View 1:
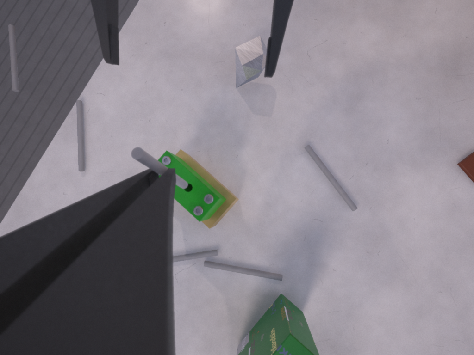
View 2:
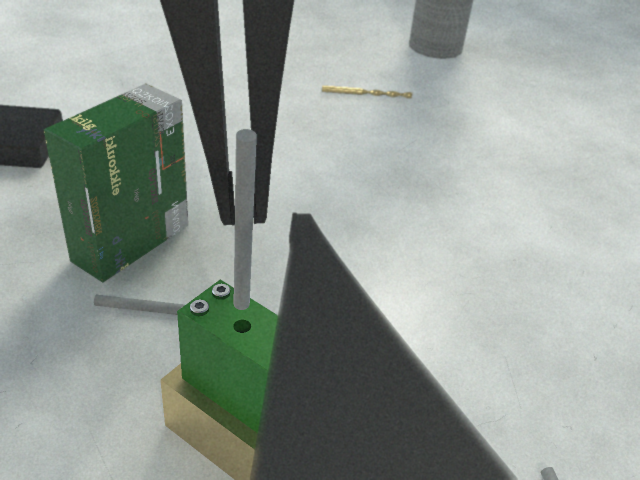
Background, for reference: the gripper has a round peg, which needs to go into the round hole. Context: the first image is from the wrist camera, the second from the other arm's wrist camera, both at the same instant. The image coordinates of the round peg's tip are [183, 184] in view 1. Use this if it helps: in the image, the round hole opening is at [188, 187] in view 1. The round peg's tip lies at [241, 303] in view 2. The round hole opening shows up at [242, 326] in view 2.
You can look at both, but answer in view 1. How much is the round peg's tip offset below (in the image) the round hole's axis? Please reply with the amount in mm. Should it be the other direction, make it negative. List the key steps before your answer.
Leading end at [183, 184], round hole at [188, 187]
Gap along the axis ≈ 12.1 mm
Pushed straight in, it lands at [188, 185]
Its miss has a component of 1.7 px up in the image
Scale that way ≈ 1.44 px/mm
Offset = 1.7 / 1.44 = 1.2 mm
Answer: -1.2
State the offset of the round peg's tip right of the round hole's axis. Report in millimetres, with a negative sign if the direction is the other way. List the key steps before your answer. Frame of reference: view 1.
Leading end at [183, 184], round hole at [188, 187]
Gap along the axis ≈ 12.1 mm
Pushed straight in, it lands at [188, 185]
Its miss has a component of 0.4 px right
Scale that way ≈ 1.41 px/mm
Offset = 0.4 / 1.41 = 0.3 mm
Answer: 0.3
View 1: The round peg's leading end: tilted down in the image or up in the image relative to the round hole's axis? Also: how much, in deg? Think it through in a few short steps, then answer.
Leading end at [183, 184]
50 mm back along its center line: [155, 165]
If it were straight, that would be at [155, 177]
The difference has a component of 12.6 px up in the image
At about 2.07 px/mm, that's 12.6 / 2.07 = 6.1 mm
Its back end leans asin(6.1 / 50) = 7° that way, so its leading end points down in the image
Answer: 7° down
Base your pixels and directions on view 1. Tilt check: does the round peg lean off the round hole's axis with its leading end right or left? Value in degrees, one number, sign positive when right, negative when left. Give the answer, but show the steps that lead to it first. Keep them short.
Leading end at [183, 184]
50 mm back along its center line: [155, 165]
If it were straight, that would be at [155, 177]
The difference has a component of 0.9 px left
At about 2.03 px/mm, that's 0.9 / 2.03 = 0.4 mm
Its back end leans asin(0.4 / 50) = 0° that way
Answer: 0
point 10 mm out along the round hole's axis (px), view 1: [184, 186]
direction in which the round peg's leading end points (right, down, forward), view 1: [0.09, 0.21, 0.97]
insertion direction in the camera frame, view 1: [0.08, 0.09, 0.99]
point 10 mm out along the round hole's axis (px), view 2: [242, 305]
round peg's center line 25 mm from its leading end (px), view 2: [243, 252]
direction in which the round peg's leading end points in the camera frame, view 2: [-0.10, 0.68, 0.72]
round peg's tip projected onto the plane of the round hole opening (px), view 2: [241, 328]
